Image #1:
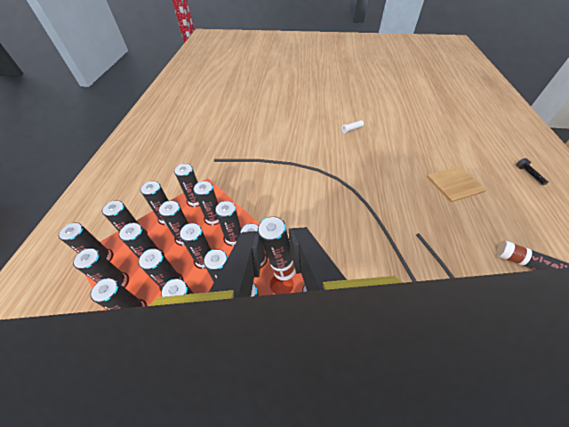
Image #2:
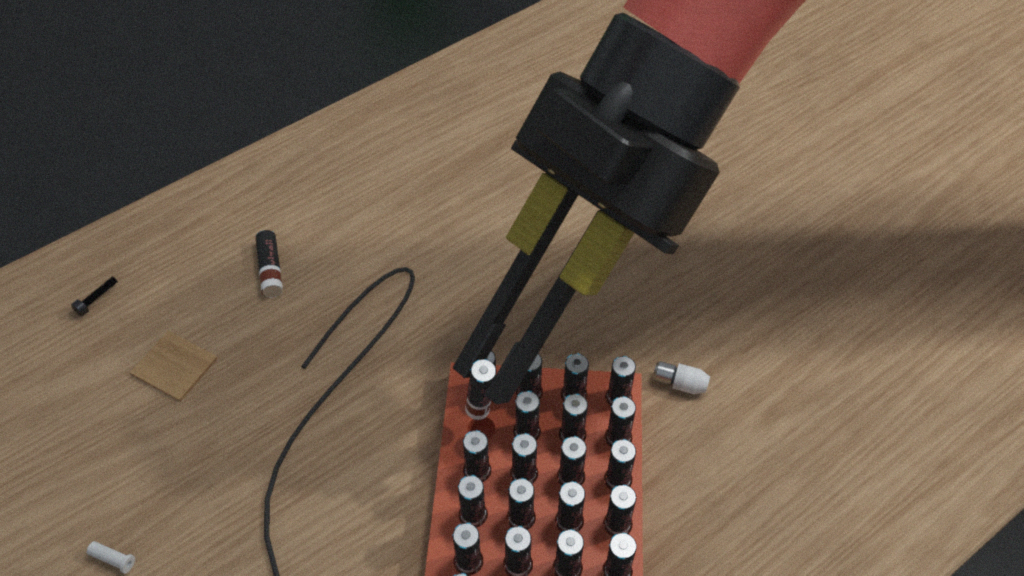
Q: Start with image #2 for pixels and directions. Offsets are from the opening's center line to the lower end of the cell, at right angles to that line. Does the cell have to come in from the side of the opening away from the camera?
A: Yes

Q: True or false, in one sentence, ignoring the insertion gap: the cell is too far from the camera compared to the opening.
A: True, it is too far from the camera.

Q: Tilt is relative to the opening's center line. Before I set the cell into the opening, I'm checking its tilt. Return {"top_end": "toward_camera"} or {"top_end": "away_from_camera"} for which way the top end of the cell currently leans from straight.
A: {"top_end": "toward_camera"}

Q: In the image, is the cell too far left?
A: Yes

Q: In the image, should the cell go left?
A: No

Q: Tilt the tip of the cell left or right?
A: Right

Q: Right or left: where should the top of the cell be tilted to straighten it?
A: left

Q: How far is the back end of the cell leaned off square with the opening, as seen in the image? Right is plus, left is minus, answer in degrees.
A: 5°
